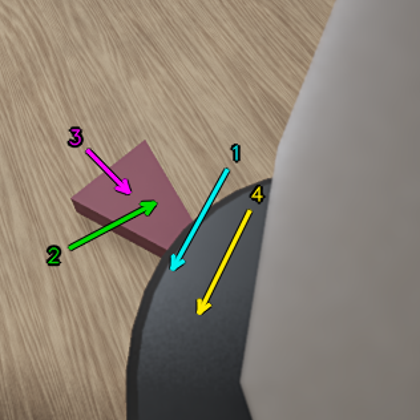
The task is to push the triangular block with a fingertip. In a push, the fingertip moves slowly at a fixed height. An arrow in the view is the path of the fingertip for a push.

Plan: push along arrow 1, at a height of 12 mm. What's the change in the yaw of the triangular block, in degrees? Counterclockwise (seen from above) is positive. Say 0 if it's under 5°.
-32
